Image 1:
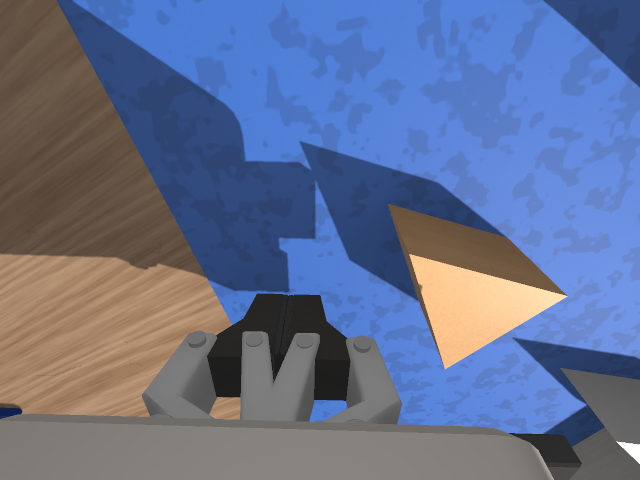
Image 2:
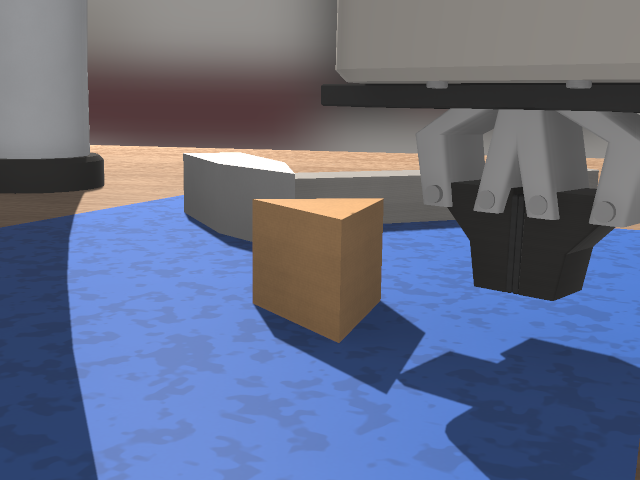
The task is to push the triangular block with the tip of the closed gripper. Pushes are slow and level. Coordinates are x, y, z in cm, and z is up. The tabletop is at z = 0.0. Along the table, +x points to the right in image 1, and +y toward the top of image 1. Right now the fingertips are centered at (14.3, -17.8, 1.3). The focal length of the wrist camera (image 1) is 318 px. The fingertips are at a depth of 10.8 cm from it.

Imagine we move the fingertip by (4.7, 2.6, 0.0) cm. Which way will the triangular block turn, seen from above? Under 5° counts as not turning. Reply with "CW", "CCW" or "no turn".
CW
